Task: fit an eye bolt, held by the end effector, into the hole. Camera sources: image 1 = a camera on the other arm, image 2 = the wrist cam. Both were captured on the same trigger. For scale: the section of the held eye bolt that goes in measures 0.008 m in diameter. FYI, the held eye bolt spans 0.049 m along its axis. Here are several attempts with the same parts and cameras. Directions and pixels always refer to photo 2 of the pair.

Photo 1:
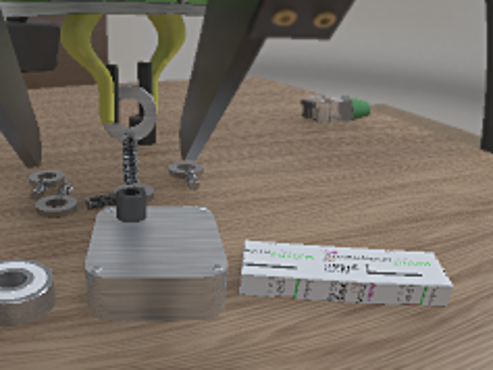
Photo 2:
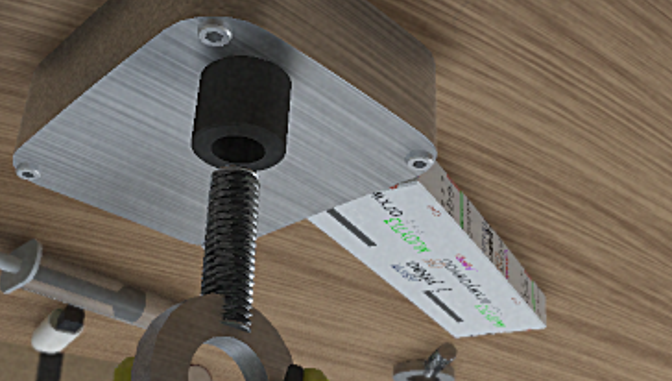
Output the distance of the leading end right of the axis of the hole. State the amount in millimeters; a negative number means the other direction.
0.0
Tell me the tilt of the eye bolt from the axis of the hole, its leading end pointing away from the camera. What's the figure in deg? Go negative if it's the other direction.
+2

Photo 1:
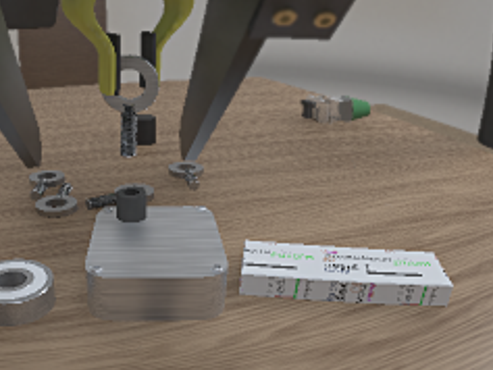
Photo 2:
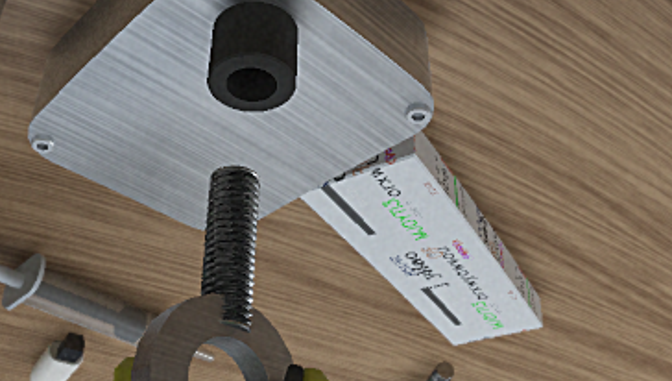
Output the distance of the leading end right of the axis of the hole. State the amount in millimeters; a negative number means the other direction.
-1.5
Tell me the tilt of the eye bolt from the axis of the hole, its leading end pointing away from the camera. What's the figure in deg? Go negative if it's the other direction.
-5

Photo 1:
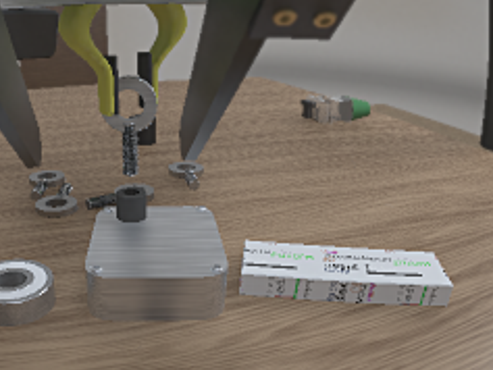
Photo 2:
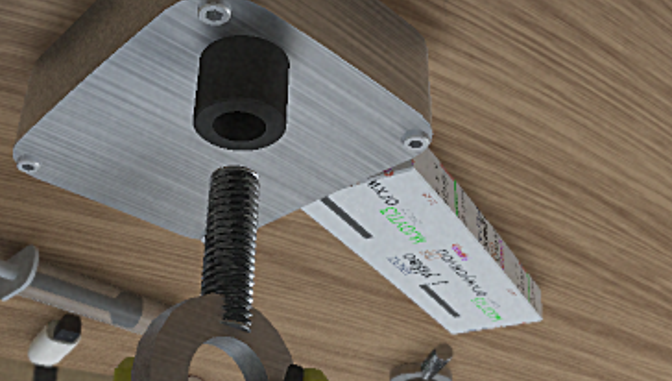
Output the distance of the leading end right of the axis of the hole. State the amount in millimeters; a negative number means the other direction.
0.0
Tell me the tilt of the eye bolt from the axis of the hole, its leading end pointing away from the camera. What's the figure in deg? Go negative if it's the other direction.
0

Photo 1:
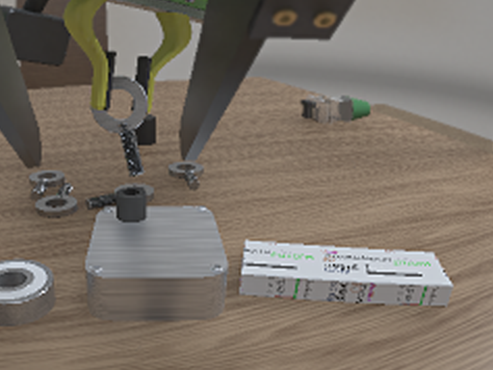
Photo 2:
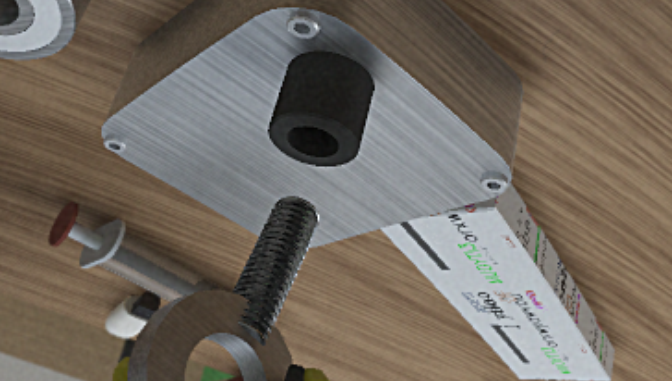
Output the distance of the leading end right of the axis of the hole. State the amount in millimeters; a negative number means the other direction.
+0.7
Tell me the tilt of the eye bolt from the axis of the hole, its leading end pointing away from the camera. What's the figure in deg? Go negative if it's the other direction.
+12

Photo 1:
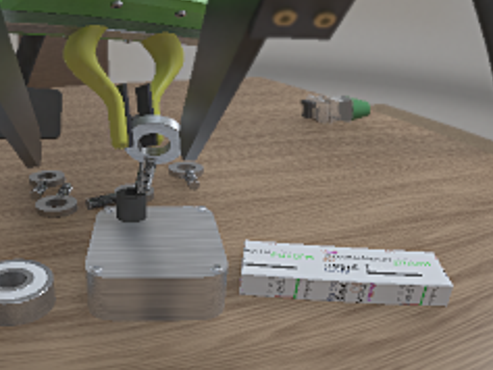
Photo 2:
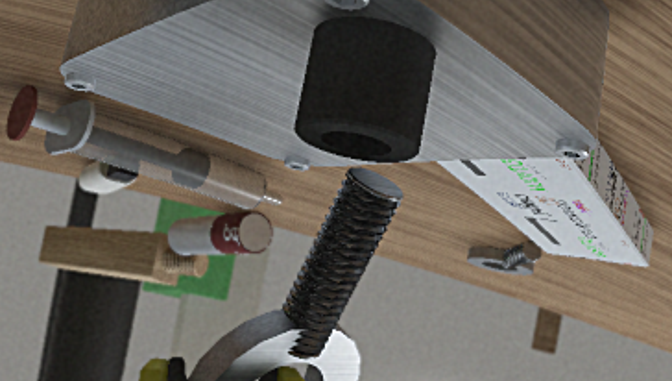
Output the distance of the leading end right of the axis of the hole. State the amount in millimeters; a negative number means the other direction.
+3.4
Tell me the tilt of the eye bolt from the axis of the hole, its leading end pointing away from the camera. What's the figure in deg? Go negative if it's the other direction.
-31

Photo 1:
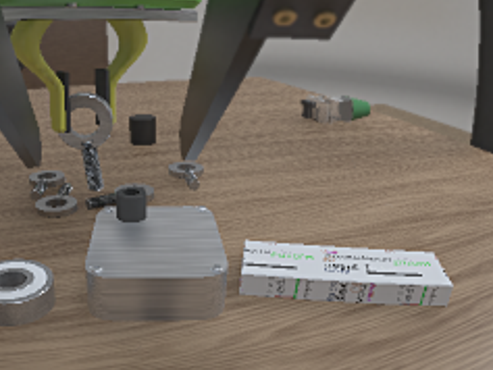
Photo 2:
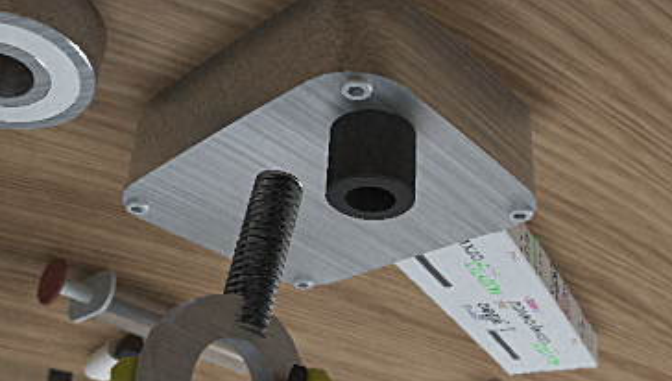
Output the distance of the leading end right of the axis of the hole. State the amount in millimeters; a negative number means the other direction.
-14.7
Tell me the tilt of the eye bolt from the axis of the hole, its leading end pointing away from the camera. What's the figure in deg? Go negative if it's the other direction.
0
